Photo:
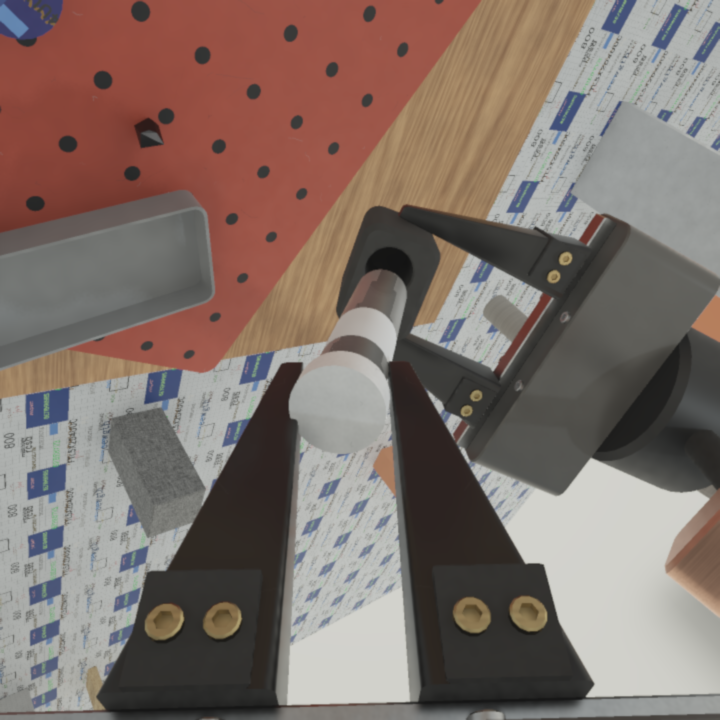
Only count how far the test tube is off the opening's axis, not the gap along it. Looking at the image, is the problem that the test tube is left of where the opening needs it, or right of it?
It's left of it.

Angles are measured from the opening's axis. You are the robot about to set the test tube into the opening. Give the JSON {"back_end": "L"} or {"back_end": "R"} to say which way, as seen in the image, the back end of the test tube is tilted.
{"back_end": "L"}

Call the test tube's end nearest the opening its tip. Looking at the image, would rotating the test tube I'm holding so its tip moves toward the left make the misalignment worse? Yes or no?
No

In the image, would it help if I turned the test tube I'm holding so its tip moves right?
No
